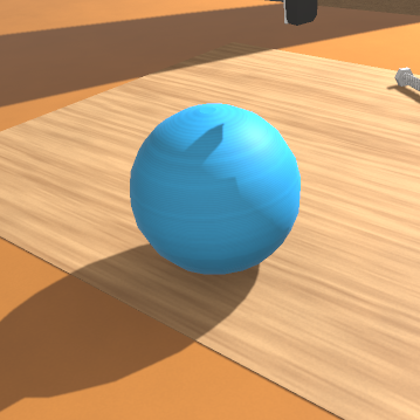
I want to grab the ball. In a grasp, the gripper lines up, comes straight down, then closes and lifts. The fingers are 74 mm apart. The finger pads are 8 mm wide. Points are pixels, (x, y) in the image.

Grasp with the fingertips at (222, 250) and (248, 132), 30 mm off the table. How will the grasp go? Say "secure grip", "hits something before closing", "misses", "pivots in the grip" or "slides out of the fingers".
secure grip
